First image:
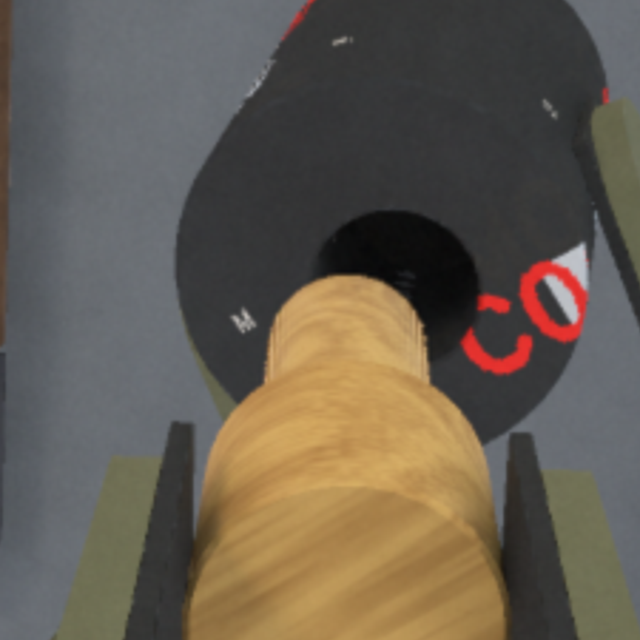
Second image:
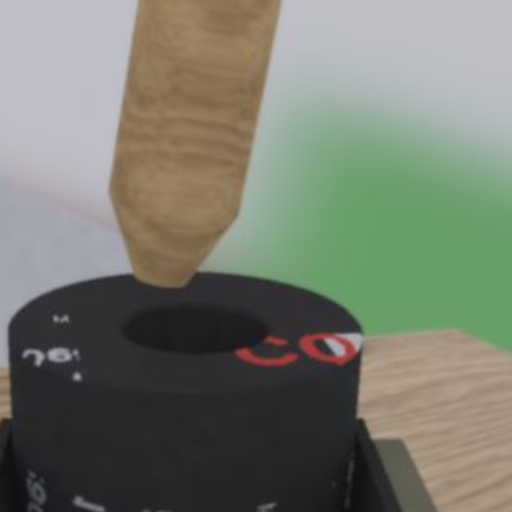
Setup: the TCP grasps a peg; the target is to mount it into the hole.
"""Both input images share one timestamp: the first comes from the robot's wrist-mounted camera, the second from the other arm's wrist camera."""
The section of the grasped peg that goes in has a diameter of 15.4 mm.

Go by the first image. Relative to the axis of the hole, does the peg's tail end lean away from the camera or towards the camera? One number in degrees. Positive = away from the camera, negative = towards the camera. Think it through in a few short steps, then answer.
Tip at x=347, y=322
50 mm back along its center line: x=346, y=510
If it were straight, that would be at x=259, y=557
The difference has a component of 68.7 px towards the camera
At about 10.75 px/mm, that's 68.7 / 10.75 = 6.4 mm
Its tail end leans asin(6.4 / 50) = 7° that way, so its tip points away from the camera
Answer: -7
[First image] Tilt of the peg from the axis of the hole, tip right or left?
Left
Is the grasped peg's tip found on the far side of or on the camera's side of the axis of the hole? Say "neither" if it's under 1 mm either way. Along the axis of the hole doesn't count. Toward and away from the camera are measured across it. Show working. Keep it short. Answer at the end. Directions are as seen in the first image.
The first image: tip at x=347, y=322, hole at x=394, y=292
The second image: tip at x=159, y=278, hole at x=195, y=326
Let g be the gap along the axis, d the offset away from the first image's camera, and s the offset to the right in the first image
s ≈ -3.5 mm
In the first image it looks 4.5 mm out along the axis: 0.39 g + 0.92 d + 0.02 s = 4.5
In the second image it looks 5.6 mm out along the axis: 0.94 g - 0.26 d - 0.21 s = 5.6
Solving: g = 5.9 mm, d = 2.5 mm
Answer: Far side
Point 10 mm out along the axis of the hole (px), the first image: x=382, y=329
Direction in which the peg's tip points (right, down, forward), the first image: [0.00, -0.38, 0.92]
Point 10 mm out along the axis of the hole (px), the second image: x=197, y=245
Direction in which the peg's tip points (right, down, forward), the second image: [-0.17, 0.89, 0.42]
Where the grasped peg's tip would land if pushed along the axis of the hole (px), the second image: x=159, y=325
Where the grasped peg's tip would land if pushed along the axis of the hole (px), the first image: x=355, y=301
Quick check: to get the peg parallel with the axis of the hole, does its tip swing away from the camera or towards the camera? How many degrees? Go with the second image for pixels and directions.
Away, 2°
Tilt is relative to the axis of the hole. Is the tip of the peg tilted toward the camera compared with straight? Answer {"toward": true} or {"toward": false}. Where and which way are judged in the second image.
{"toward": true}
